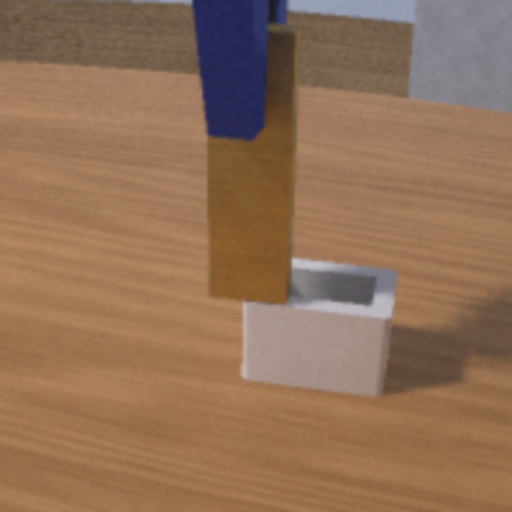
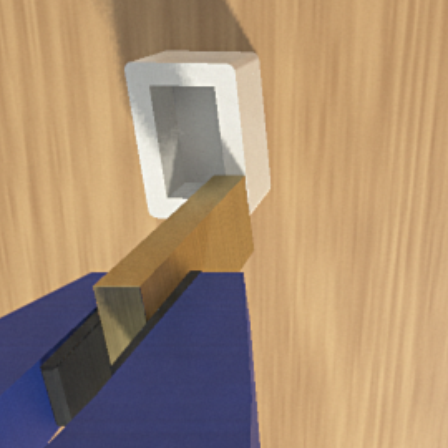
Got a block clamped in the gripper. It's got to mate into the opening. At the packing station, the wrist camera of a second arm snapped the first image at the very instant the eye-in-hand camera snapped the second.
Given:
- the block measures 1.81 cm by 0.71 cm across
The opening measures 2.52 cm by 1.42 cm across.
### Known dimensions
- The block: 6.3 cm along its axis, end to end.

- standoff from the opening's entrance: 0.1 mm
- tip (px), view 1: [250, 293]
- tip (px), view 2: [234, 213]
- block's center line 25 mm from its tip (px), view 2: [202, 251]
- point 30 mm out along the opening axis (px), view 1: [329, 169]
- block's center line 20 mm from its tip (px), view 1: [251, 216]
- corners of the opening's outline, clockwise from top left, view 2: [148, 85], [214, 86], [228, 199], [166, 198]
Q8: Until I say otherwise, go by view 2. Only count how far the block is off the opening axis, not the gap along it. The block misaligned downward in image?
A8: Yes
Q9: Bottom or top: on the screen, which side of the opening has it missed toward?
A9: bottom
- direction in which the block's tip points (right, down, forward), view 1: [-0.03, 0.85, 0.52]
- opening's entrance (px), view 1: [322, 285]
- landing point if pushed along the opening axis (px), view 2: [234, 213]
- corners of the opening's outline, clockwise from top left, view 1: [276, 265], [377, 277], [372, 306], [265, 293]
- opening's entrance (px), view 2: [190, 144]
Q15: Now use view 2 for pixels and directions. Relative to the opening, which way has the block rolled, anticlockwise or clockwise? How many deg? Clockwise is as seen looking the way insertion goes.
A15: anticlockwise, 1°
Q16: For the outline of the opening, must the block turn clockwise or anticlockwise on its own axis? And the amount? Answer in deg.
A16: clockwise, 1°
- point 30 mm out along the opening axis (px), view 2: [138, 180]
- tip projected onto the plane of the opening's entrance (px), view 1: [250, 294]
